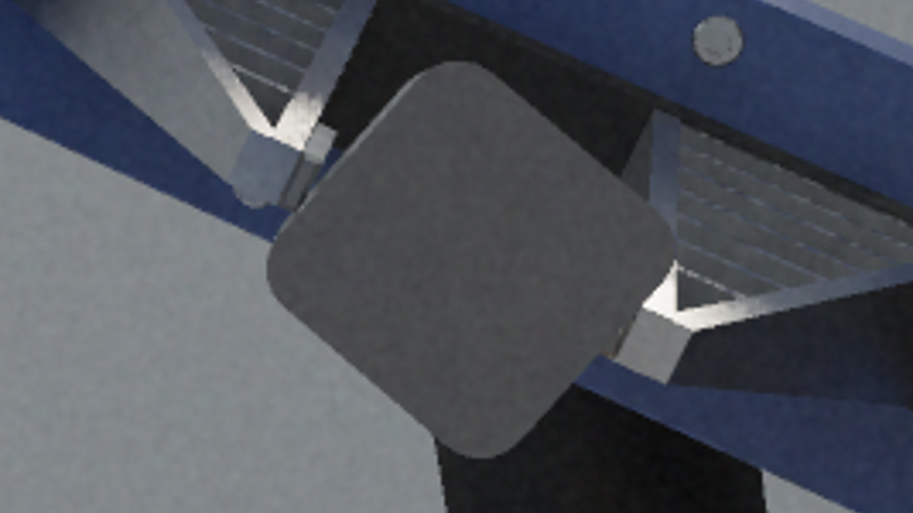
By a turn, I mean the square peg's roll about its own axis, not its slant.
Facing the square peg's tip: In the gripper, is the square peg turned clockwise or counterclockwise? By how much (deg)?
16° clockwise

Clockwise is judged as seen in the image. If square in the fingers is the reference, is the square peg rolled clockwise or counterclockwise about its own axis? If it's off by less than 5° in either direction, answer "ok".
clockwise

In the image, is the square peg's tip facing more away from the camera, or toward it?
toward
